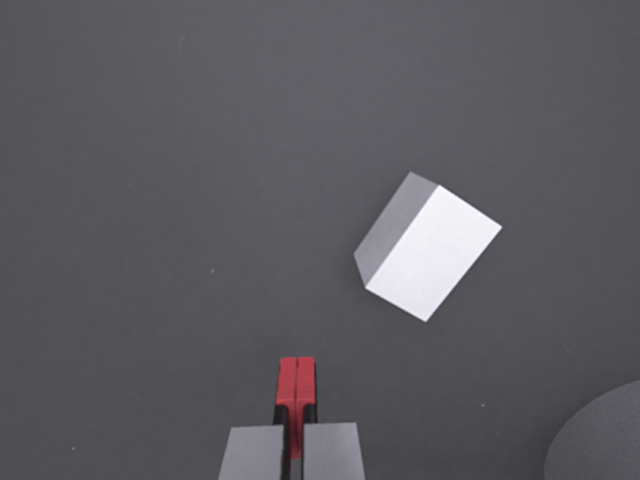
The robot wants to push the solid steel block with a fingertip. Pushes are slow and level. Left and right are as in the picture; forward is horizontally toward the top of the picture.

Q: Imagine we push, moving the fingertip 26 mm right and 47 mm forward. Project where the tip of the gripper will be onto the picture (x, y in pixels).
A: [370, 274]

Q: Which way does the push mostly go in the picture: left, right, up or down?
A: up

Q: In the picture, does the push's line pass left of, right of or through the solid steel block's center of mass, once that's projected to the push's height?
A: Left of it

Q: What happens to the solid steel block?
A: It slides, and turns clockwise by about 25° (seen from above).

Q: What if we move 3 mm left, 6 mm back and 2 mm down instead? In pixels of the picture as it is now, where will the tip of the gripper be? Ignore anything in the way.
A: [292, 392]
